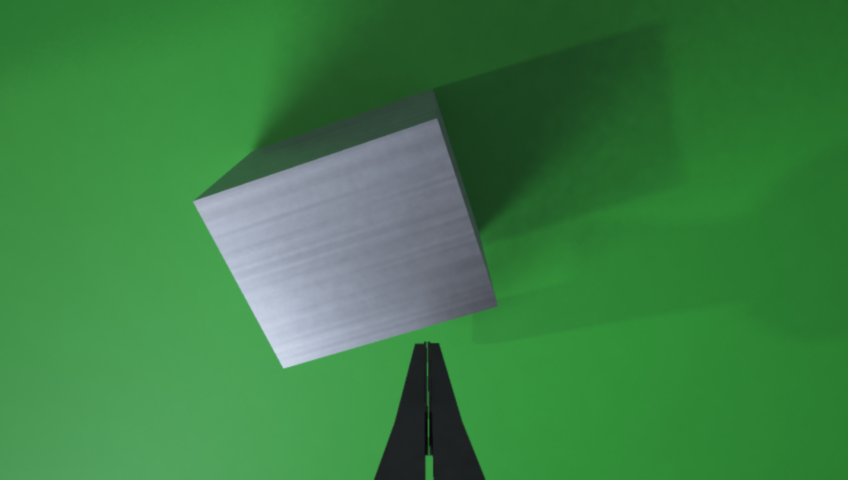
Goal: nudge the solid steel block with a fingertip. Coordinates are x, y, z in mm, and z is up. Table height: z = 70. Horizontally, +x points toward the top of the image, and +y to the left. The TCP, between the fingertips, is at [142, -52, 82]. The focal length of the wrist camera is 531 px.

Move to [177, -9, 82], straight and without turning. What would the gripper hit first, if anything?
The solid steel block
